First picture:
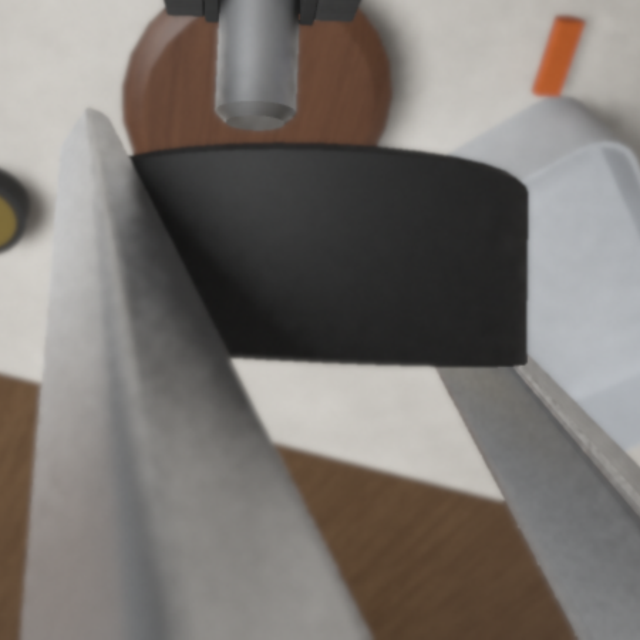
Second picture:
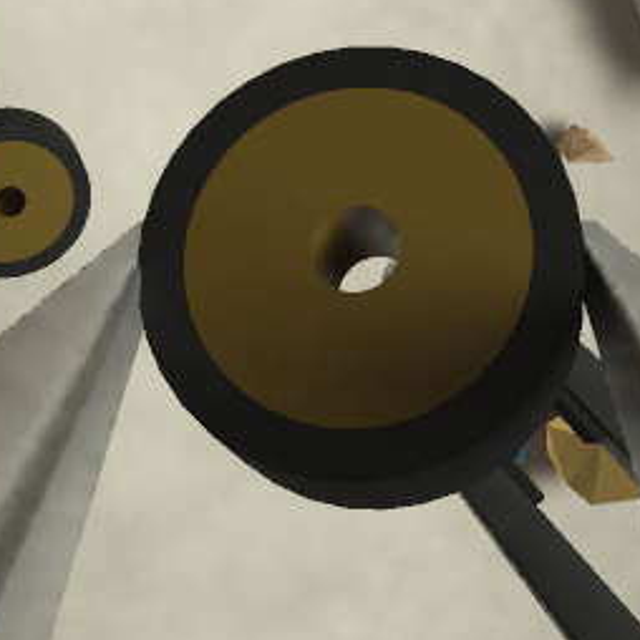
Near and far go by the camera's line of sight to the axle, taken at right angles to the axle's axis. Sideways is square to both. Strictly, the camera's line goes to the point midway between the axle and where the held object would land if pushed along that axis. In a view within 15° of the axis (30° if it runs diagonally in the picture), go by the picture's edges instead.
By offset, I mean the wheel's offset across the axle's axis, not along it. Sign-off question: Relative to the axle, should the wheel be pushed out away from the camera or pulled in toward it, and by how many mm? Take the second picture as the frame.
Out away from the camera, 2.1 mm

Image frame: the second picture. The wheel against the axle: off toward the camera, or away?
toward the camera

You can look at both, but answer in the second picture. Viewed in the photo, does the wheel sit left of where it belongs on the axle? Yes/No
Yes

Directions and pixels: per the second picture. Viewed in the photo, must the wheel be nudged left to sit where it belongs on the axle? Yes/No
No

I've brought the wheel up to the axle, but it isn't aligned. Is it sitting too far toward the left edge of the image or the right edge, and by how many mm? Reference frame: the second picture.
The left edge, 4.7 mm
